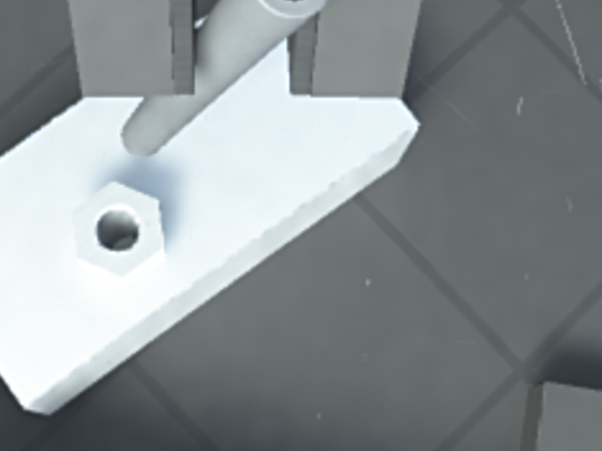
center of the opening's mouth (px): (117, 229)
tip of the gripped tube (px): (142, 135)
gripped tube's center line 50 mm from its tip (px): (206, 66)
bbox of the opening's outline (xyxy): [95, 207, 139, 251]
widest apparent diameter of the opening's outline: 45 px
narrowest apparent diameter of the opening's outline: 43 px
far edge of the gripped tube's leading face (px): (136, 115)
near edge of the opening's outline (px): (123, 250)
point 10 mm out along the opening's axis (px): (111, 215)
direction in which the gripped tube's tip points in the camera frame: [-0.21, -0.07, 0.98]
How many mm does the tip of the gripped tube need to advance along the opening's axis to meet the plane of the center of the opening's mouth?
Can't tell exactly from nearly end-on: roughly 0 to 13 mm. A side view would help.
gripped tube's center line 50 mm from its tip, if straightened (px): (111, 0)
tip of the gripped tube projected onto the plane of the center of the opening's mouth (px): (146, 150)
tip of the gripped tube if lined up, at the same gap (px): (112, 217)
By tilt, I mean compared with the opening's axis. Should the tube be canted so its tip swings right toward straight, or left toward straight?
Right
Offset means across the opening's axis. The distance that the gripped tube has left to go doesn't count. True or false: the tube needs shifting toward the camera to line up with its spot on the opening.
True
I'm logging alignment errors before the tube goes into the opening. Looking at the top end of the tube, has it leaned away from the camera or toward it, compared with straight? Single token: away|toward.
toward
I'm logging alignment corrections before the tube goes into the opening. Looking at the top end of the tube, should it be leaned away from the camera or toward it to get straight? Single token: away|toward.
away
